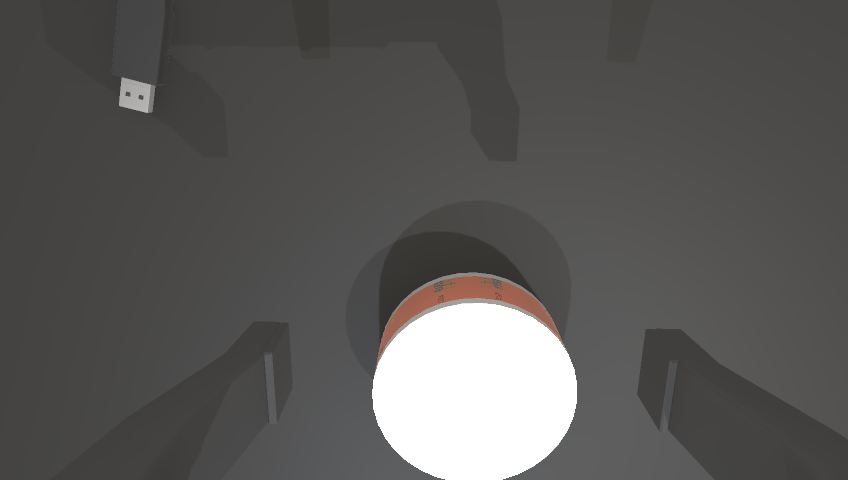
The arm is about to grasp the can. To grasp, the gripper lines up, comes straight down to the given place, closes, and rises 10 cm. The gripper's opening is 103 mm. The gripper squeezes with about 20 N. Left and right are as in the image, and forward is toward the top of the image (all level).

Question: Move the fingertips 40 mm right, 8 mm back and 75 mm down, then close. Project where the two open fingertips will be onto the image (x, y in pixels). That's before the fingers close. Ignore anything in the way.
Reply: (429, 289) and (676, 293)

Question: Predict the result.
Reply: A finger hits the can on the way in.

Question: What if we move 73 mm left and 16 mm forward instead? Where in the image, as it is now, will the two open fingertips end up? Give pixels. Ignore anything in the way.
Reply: (36, 303) and (389, 310)

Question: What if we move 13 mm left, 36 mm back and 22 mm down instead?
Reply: (274, 417) and (570, 423)

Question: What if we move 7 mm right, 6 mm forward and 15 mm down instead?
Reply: (321, 316) and (648, 321)

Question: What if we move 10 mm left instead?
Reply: (256, 355) and (604, 361)
